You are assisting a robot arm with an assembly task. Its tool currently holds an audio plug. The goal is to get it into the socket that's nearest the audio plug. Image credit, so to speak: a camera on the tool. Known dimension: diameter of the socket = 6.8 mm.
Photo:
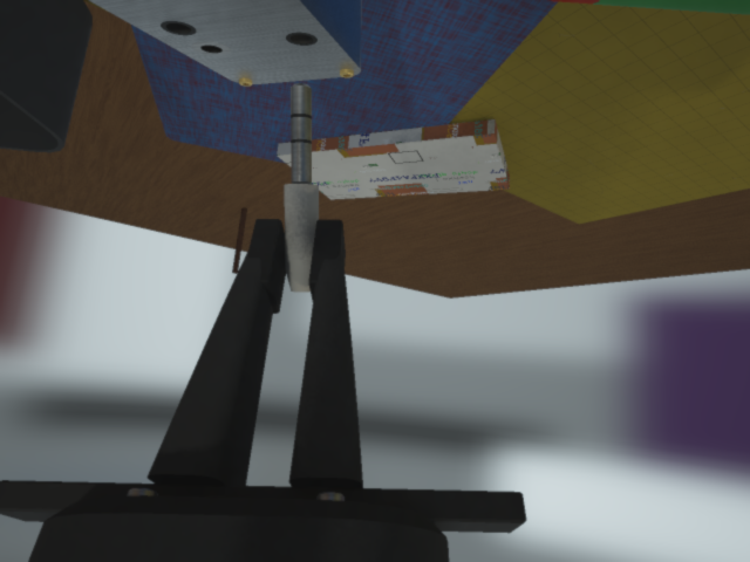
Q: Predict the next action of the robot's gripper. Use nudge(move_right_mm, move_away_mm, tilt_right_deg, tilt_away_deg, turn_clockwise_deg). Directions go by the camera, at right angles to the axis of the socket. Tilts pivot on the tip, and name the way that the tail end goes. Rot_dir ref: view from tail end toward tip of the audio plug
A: nudge(0.2, 0.0, 0, 0, 0)
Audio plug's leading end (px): (301, 85)
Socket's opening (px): (301, 39)
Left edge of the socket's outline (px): (290, 38)
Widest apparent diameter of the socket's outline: 23 px
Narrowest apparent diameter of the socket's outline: 9 px
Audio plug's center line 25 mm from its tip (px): (301, 169)
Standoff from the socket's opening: 13.6 mm
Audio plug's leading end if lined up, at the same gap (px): (301, 85)
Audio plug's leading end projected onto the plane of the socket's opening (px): (301, 39)
